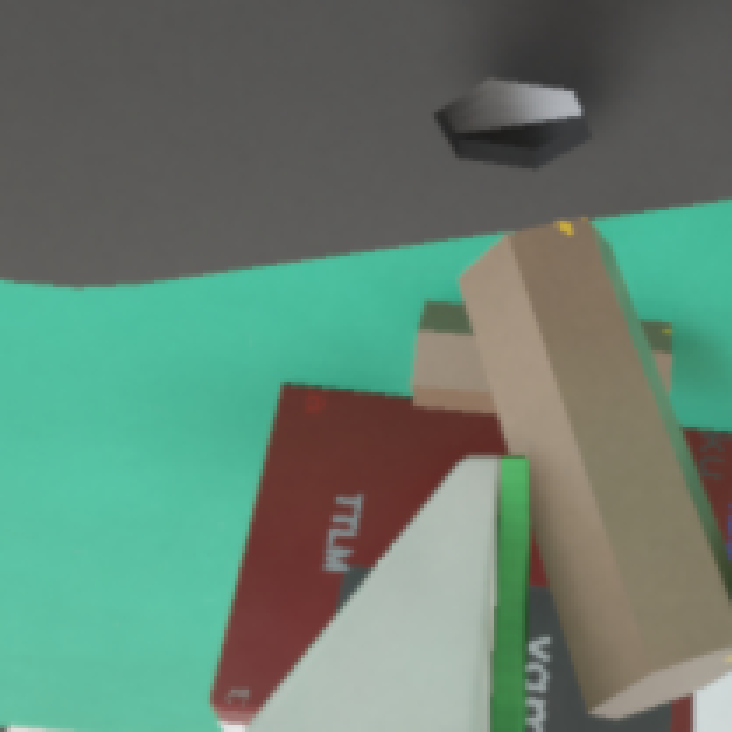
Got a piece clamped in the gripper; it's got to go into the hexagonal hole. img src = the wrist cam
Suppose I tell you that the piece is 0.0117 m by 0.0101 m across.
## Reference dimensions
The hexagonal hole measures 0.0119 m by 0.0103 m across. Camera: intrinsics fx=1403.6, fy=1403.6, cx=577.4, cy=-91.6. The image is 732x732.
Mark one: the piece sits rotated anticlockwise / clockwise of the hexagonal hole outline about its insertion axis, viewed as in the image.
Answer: anticlockwise

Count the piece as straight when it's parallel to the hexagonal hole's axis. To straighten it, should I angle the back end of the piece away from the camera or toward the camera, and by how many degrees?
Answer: Toward the camera, 2.6 degrees

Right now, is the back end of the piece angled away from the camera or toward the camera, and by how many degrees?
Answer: Away from the camera, 2.6 degrees

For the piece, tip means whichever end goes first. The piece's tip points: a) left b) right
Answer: a

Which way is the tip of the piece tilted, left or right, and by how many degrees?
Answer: Left, 18.0 degrees

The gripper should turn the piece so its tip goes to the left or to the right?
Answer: So the tip goes to the right.

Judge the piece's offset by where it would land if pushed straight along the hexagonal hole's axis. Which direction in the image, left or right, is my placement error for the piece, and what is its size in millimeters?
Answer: Right, 1.7 mm

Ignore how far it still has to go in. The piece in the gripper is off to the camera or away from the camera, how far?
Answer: Away from the camera, 6.2 mm.
